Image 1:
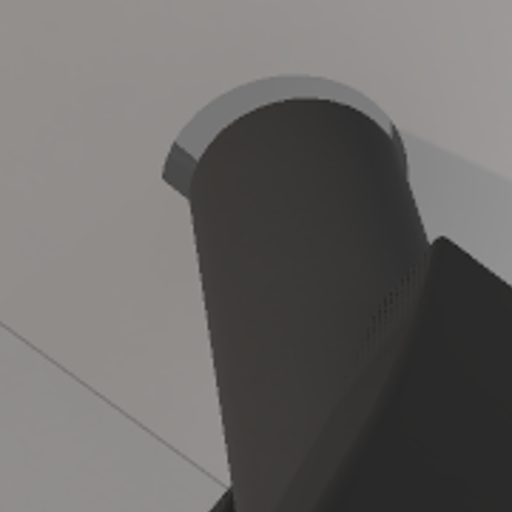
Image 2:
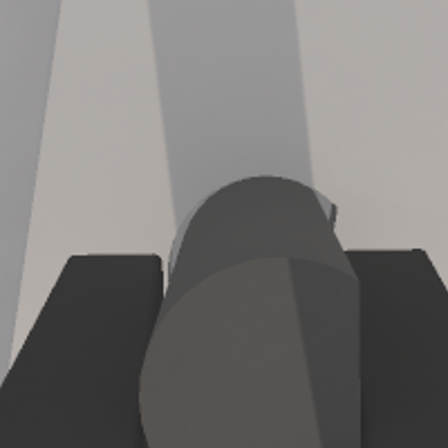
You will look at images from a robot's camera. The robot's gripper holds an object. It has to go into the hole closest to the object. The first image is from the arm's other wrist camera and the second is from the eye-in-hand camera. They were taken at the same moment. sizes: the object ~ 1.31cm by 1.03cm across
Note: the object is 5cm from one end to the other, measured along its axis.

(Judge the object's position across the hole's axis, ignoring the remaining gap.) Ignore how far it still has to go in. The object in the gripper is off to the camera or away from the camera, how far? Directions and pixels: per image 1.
Away from the camera, 1 mm.
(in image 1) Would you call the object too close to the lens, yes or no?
No
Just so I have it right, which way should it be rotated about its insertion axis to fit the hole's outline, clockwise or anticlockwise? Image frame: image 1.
Clockwise
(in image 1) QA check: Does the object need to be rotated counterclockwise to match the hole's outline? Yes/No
No
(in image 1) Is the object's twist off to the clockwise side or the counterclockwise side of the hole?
counterclockwise
